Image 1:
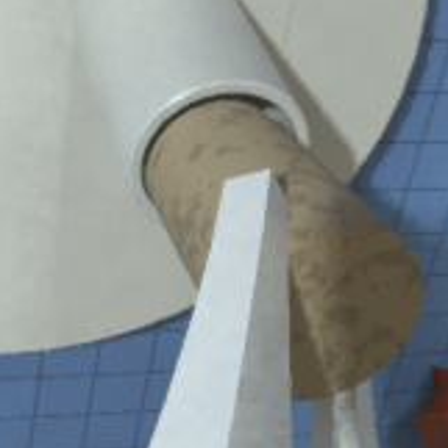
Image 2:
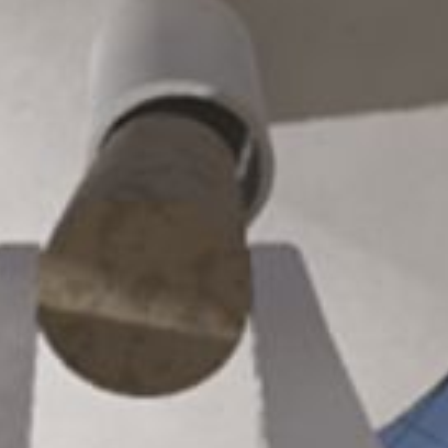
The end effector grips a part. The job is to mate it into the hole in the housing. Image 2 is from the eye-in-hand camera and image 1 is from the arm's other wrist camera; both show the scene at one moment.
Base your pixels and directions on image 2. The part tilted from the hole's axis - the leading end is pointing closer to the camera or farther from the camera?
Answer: farther
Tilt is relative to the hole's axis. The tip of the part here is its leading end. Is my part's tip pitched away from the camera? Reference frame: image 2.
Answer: Yes.
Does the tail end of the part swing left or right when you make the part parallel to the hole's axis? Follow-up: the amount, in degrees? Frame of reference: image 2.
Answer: right, 4 deg
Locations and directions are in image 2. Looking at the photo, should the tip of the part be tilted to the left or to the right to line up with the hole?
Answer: To the left.
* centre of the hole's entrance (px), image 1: (220, 161)
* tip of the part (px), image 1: (215, 166)
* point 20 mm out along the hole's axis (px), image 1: (264, 253)
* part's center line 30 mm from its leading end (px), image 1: (307, 284)
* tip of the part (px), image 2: (165, 185)
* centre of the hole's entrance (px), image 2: (178, 171)
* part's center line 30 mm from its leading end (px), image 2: (146, 272)
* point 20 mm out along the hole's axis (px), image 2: (182, 243)
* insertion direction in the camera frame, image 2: [0.00, -0.34, 0.94]
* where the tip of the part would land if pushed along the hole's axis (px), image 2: (165, 176)
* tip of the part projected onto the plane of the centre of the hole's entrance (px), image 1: (210, 155)
